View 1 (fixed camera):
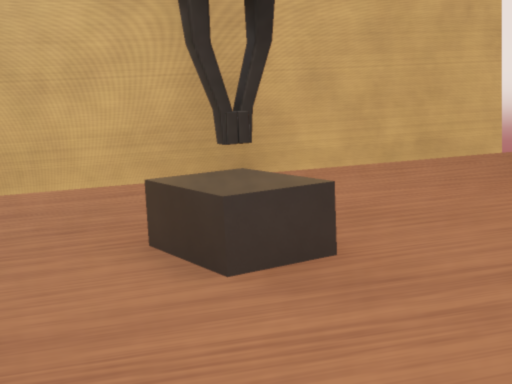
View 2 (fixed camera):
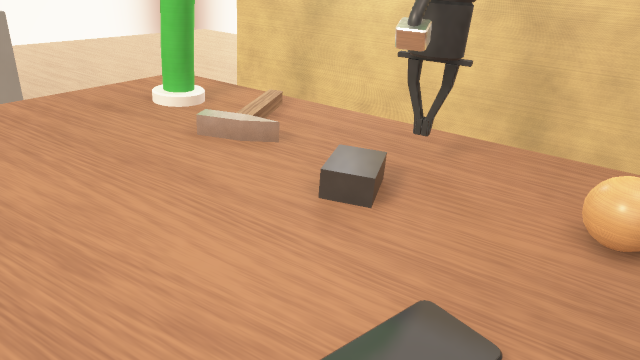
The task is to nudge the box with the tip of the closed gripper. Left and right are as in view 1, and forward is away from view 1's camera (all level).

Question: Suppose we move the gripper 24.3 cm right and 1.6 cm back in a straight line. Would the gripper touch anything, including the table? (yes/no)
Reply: yes
